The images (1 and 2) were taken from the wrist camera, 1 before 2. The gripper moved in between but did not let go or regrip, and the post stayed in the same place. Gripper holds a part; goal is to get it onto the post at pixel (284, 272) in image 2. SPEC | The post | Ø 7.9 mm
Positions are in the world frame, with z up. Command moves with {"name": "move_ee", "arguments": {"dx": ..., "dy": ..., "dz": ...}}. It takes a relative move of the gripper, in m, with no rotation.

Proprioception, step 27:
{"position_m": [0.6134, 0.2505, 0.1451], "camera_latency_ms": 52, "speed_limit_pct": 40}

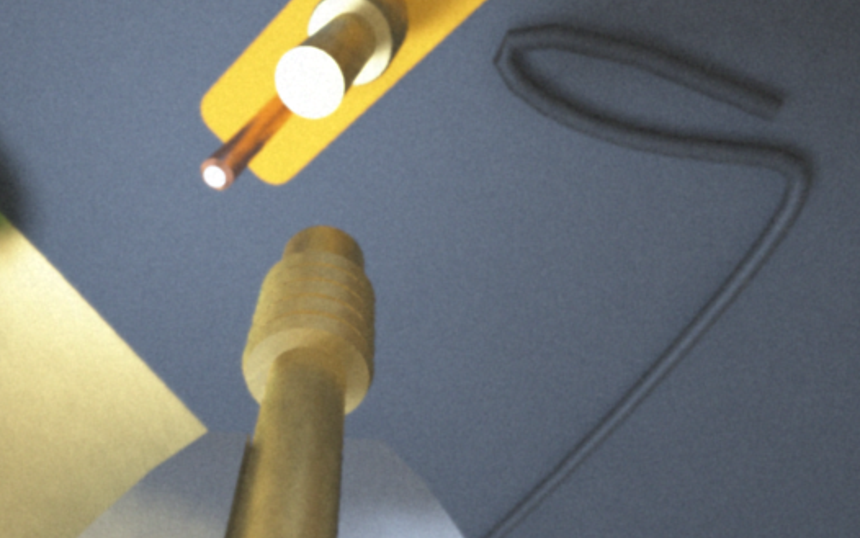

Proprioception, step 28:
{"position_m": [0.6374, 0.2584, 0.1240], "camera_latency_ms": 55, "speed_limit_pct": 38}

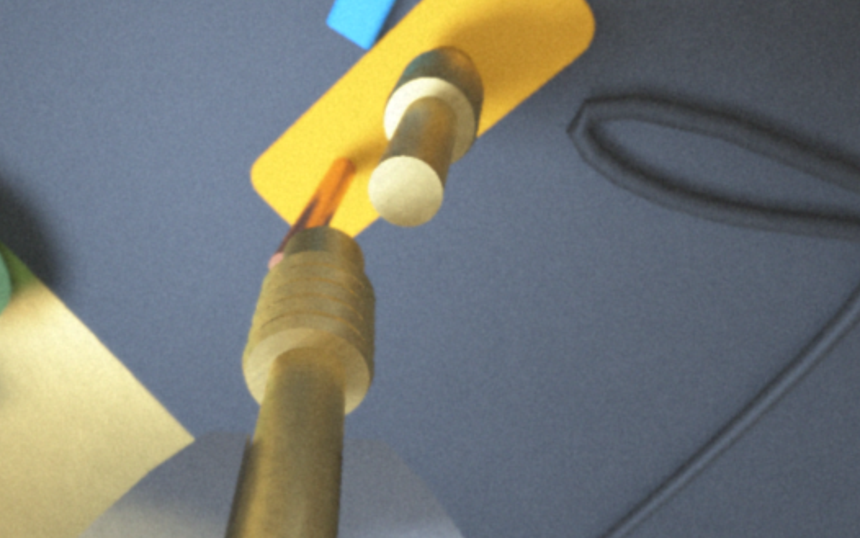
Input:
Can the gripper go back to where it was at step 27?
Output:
{"name": "move_ee", "arguments": {"dx": -0.0240, "dy": -0.0079, "dz": 0.0211}}

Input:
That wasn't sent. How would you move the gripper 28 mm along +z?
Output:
{"name": "move_ee", "arguments": {"dx": 0.0000, "dy": 0.0000, "dz": 0.0280}}
